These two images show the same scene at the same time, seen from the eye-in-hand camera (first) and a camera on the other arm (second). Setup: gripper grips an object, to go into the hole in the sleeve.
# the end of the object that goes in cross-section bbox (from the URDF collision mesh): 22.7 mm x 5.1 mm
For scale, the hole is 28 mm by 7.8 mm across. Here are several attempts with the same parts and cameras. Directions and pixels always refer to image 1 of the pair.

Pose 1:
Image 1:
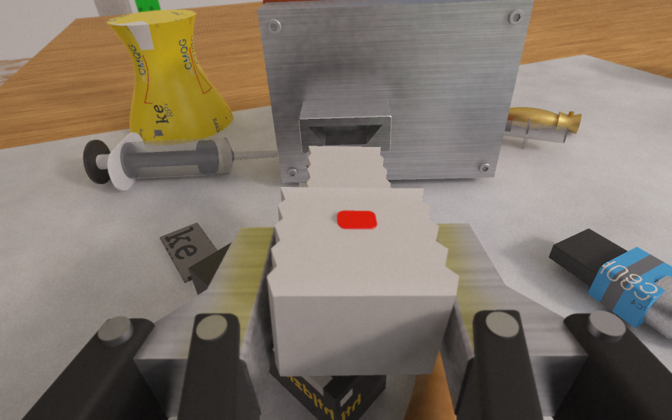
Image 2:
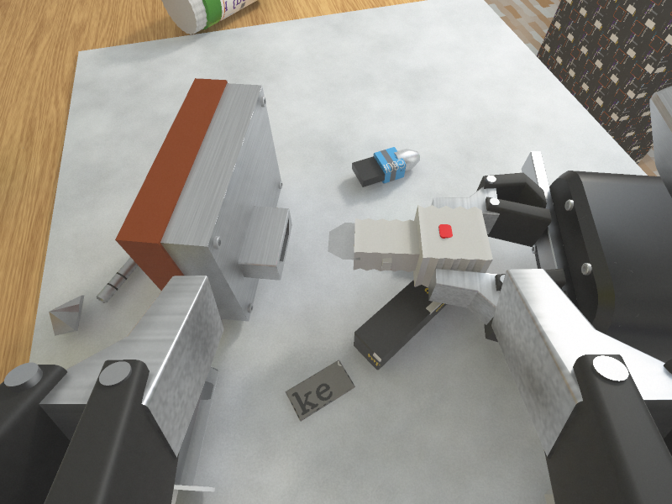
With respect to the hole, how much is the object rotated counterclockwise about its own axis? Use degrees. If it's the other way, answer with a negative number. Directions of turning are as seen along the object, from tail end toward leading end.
-4

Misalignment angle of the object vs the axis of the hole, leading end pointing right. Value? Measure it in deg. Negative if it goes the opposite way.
-3

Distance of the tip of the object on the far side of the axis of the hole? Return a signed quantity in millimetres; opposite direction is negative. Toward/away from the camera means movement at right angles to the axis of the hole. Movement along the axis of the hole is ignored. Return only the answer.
-5

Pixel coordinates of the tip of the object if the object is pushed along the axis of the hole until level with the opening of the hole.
(342, 121)

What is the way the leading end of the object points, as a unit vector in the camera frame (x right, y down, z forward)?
[-0.04, -0.59, 0.81]

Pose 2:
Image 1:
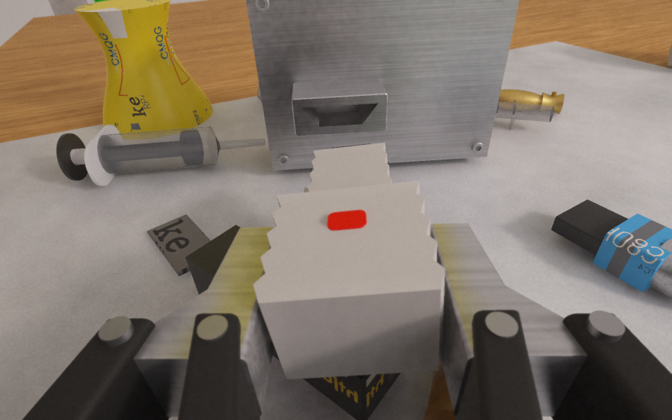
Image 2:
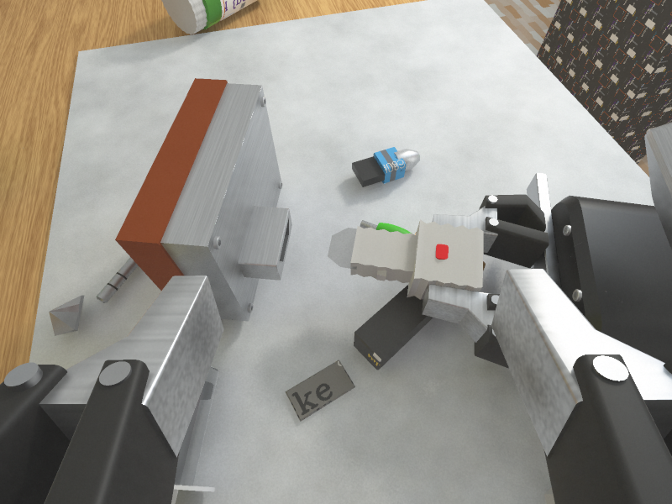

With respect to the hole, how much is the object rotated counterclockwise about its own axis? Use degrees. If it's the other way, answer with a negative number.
5

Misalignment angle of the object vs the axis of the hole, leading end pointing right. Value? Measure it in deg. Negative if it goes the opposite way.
4

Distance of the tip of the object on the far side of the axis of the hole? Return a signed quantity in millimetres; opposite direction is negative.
3

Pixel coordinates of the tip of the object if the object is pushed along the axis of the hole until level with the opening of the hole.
(345, 121)

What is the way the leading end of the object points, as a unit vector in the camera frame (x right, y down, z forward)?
[0.02, -0.59, 0.81]

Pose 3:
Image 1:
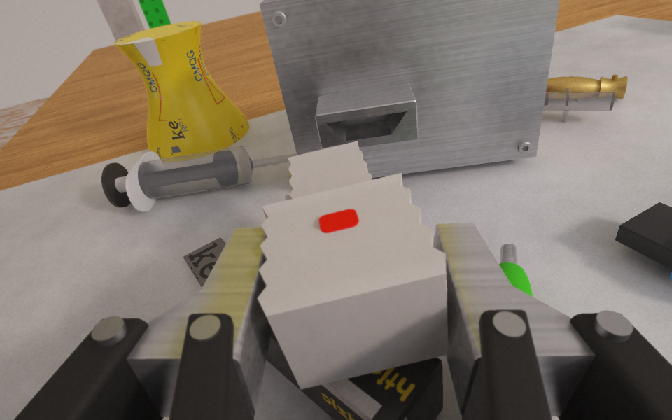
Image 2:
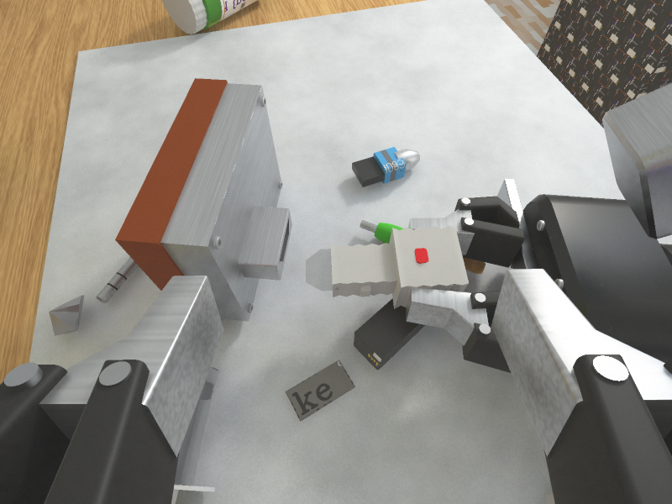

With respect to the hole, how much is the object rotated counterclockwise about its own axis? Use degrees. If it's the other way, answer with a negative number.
2

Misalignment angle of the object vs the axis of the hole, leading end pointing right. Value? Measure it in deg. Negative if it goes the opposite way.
-9

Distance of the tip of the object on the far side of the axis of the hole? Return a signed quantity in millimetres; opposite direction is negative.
3

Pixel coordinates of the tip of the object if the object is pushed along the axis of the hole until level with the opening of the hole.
(325, 135)

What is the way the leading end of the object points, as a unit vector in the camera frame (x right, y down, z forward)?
[-0.13, -0.57, 0.81]
